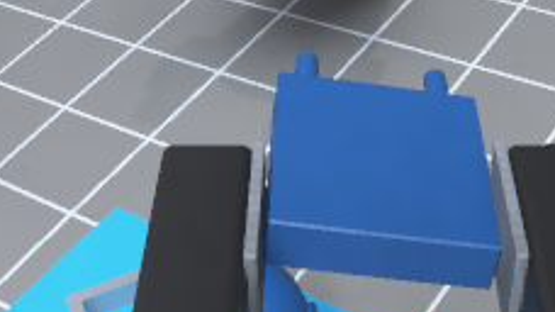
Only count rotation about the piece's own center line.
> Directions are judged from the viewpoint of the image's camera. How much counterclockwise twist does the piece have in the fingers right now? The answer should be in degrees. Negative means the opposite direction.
-9
